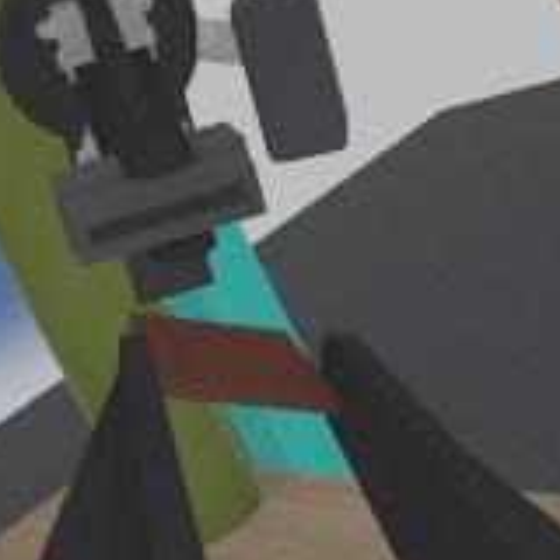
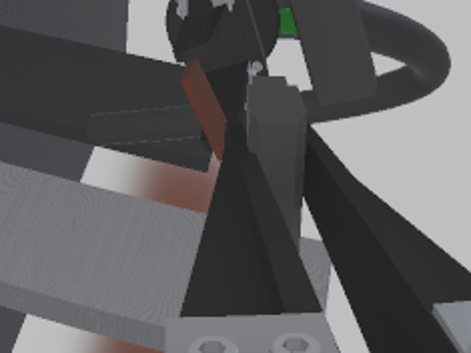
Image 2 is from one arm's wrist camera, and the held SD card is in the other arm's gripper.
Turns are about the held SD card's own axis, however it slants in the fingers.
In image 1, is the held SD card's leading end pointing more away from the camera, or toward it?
Away
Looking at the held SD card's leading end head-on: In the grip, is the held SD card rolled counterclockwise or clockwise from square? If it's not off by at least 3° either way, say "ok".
Counterclockwise
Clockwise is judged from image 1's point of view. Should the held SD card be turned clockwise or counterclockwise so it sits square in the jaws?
Counterclockwise
